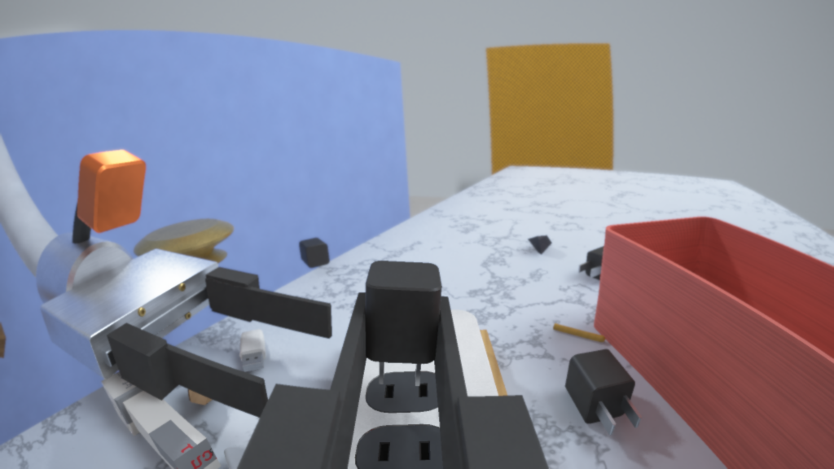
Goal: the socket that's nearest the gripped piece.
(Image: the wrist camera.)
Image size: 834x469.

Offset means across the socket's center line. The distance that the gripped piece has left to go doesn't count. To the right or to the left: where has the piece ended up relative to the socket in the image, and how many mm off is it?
To the left, 2 mm

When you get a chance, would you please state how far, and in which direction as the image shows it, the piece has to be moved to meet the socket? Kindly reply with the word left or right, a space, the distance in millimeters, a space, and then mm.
right 2 mm

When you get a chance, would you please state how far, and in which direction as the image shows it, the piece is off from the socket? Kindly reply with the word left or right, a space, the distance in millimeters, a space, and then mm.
left 2 mm

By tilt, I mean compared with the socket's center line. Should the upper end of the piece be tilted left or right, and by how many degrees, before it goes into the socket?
Left, 6 degrees

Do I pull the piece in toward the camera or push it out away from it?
Push it out away from the camera, 4 mm.

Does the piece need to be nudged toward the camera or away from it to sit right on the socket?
Away from it
